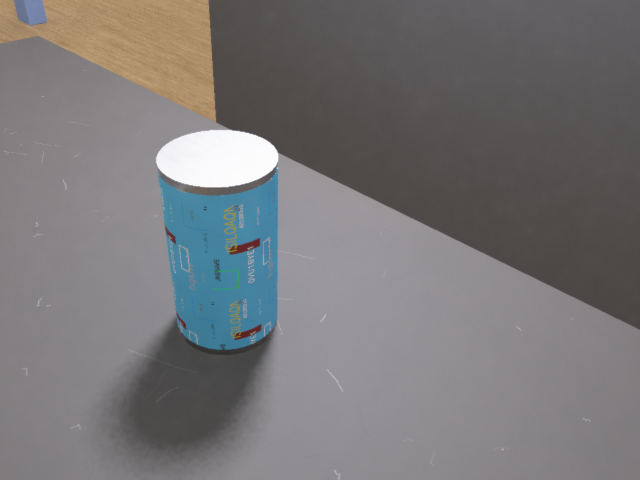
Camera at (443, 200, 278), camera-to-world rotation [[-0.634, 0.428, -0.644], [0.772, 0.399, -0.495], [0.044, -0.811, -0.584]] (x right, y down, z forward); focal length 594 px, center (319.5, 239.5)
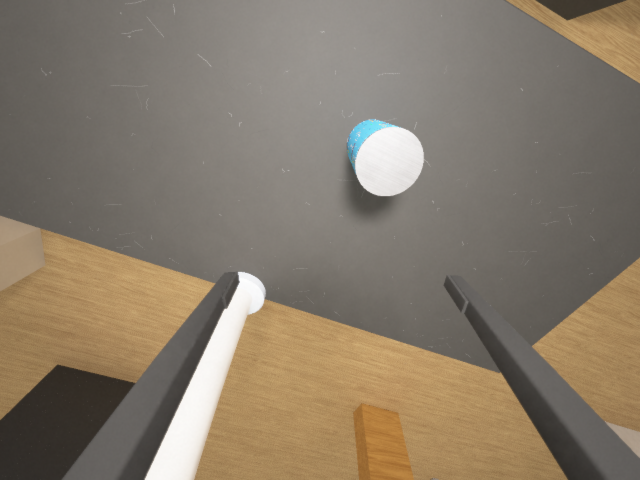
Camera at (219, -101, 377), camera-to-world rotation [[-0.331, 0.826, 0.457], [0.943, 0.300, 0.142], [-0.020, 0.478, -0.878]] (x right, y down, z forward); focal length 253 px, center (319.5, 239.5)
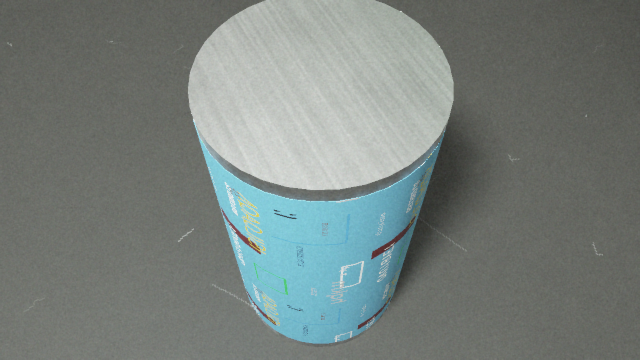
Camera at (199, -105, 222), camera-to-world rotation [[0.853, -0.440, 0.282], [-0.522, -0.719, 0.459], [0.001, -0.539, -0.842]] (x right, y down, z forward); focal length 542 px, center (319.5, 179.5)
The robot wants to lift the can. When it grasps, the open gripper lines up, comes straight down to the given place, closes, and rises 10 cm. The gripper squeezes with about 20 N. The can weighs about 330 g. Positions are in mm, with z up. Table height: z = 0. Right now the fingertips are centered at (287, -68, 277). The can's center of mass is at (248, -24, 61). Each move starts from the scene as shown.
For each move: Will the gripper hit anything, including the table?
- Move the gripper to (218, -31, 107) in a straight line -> No
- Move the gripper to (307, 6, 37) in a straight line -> No
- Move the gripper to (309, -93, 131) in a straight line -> No
